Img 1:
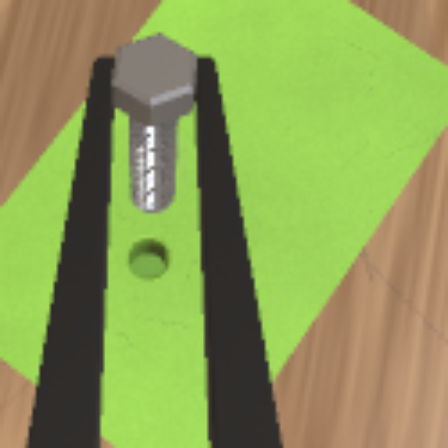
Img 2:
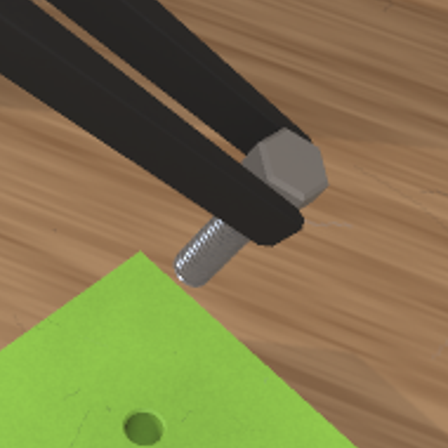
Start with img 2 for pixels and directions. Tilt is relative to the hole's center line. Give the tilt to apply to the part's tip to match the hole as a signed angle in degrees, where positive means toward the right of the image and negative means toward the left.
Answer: +20°
